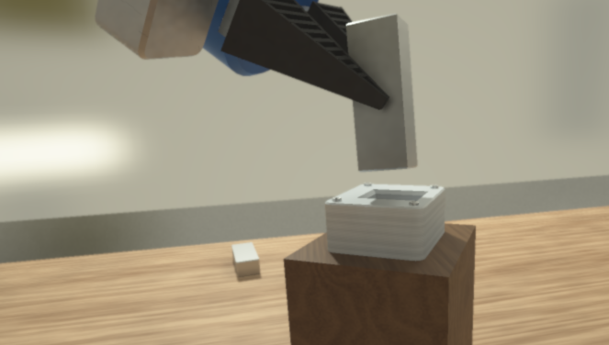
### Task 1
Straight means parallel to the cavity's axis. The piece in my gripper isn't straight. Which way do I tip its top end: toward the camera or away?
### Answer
Toward the camera.

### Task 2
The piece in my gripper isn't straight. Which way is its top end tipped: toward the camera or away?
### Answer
Away from the camera.

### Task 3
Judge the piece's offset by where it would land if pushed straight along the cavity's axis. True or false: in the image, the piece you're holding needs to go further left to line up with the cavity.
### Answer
False

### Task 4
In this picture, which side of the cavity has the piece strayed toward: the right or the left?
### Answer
It has strayed toward the left.

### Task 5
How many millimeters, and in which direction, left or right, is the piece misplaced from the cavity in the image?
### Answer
2.3 mm, left

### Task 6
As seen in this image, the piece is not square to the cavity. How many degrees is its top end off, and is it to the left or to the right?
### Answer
3.2 degrees, to the left

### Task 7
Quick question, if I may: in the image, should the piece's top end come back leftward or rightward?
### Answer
It should come back 3.2° rightward.

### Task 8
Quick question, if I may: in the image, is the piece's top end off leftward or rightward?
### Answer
It is off 3.2° leftward.
